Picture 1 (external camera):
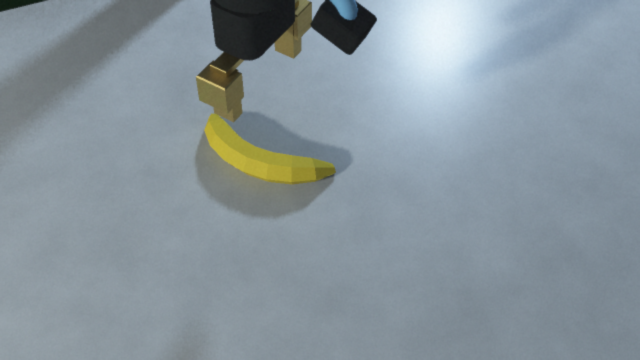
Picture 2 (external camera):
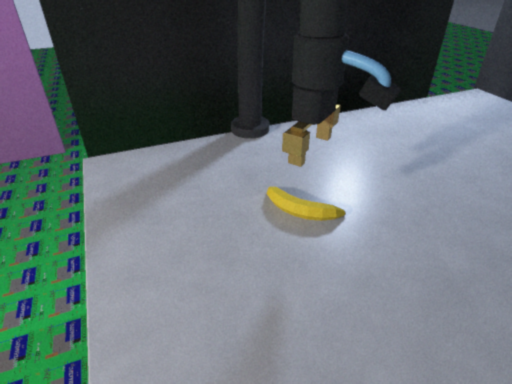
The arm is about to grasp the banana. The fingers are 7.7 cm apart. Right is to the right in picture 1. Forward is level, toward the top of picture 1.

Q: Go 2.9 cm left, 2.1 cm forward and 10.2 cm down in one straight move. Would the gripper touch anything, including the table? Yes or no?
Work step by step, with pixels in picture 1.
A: Path of the gripper's tip: (259, 81) to (236, 142)
Height above the table: 12.2 cm to 2.0 cm
Nothing is in the way.
Answer: No
